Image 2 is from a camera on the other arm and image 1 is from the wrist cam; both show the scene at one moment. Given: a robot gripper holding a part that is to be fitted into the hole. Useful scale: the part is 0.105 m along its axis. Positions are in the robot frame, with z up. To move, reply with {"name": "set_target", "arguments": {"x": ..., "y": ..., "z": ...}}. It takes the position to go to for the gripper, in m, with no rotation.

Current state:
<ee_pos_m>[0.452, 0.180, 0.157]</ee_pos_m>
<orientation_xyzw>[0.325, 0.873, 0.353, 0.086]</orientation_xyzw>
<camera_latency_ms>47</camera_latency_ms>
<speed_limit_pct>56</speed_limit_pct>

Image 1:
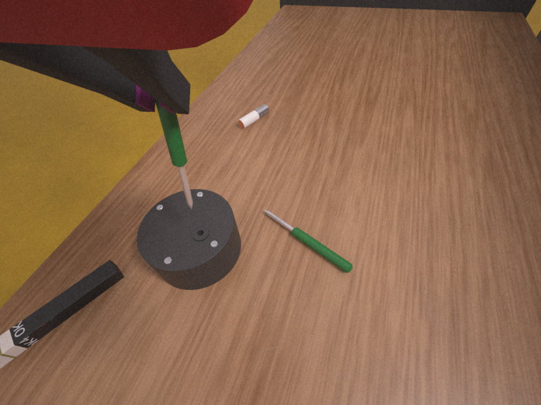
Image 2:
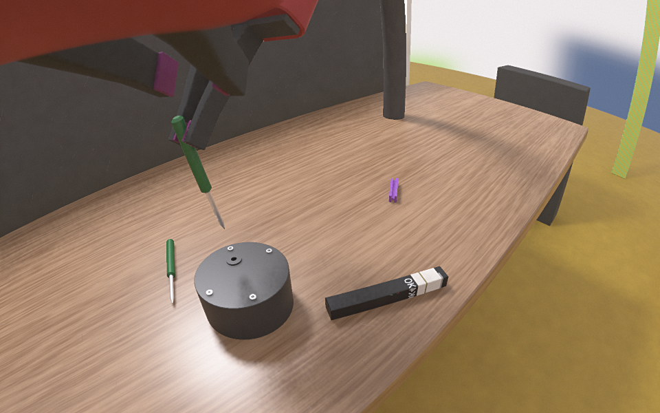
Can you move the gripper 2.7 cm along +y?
{"name": "set_target", "arguments": {"x": 0.452, "y": 0.207, "z": 0.157}}
